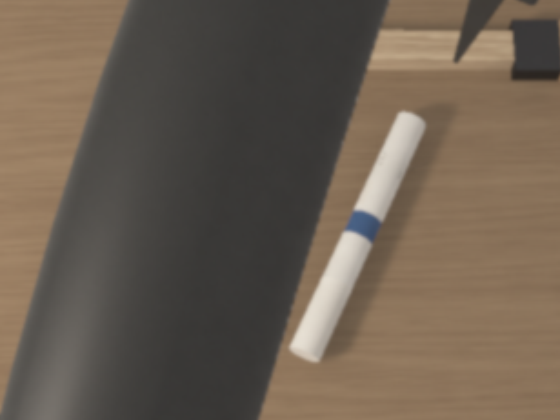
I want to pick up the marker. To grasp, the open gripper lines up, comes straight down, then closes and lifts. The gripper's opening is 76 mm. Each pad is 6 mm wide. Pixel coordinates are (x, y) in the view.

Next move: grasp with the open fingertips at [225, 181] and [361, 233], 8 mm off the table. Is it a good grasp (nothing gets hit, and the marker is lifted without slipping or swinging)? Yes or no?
No
